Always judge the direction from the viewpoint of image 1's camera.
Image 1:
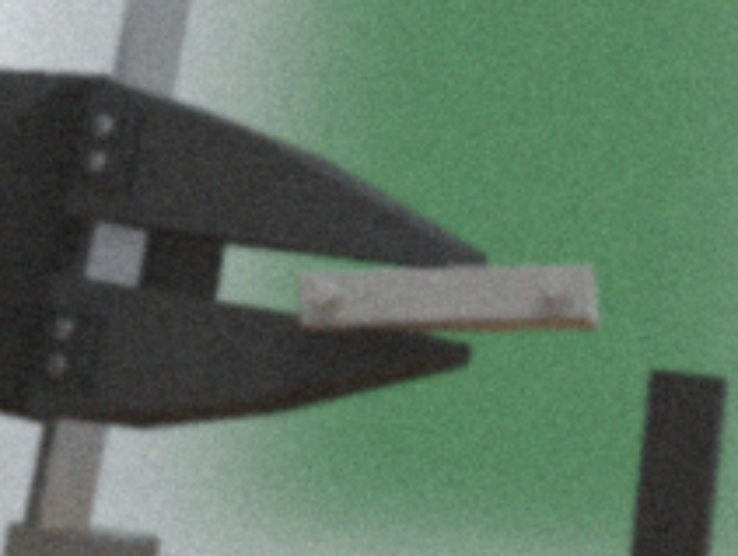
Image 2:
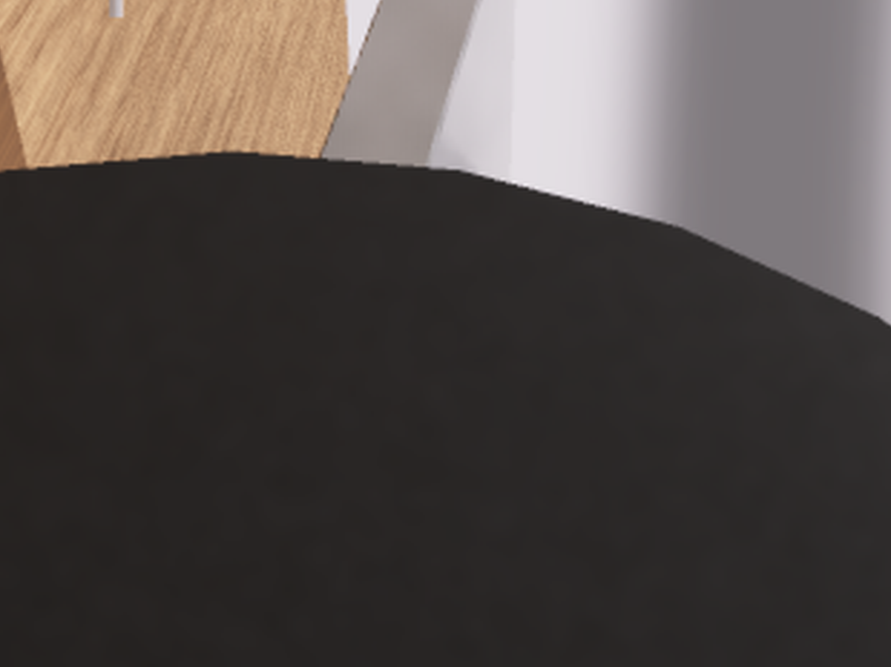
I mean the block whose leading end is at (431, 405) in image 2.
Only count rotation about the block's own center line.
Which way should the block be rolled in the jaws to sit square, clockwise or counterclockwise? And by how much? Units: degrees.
clockwise, 11°
